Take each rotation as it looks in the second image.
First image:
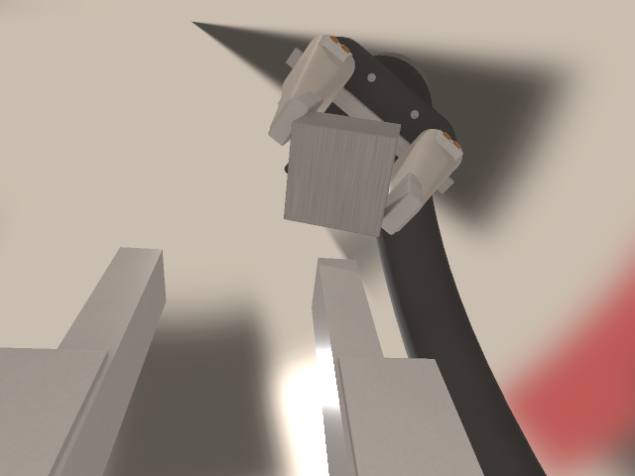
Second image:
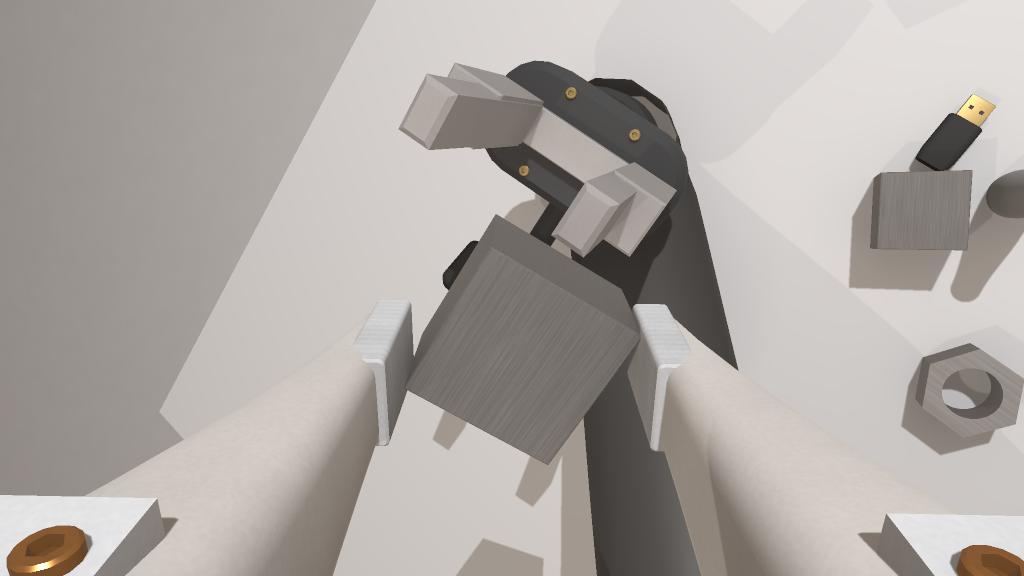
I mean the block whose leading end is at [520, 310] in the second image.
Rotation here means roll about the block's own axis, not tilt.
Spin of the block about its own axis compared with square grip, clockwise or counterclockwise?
Clockwise

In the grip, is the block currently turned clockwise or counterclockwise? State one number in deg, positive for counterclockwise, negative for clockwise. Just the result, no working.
-31

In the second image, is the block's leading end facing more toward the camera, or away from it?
Away
